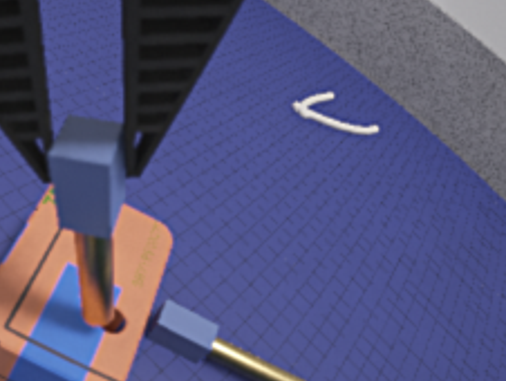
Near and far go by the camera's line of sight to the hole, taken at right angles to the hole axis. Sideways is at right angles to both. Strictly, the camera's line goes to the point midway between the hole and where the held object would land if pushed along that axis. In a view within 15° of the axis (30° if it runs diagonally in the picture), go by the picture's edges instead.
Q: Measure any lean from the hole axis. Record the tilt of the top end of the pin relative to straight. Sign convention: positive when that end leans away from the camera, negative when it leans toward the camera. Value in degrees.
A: -12°
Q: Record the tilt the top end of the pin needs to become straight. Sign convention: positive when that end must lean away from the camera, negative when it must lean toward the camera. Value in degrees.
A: 12°
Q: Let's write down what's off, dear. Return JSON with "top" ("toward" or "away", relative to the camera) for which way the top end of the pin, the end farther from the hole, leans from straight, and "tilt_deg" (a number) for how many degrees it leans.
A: {"top": "toward", "tilt_deg": 12}
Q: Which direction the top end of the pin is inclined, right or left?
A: It is inclined to the left.
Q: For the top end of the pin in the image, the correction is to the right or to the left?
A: right
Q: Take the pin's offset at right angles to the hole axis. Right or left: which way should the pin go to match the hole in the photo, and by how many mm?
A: Right, 5.7 mm
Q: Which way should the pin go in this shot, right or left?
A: It should go right.
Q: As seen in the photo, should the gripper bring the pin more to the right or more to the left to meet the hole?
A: It should bring it more to the right.
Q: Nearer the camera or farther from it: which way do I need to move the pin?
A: Farther from it.
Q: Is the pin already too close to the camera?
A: Yes
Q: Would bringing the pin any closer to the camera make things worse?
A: Yes
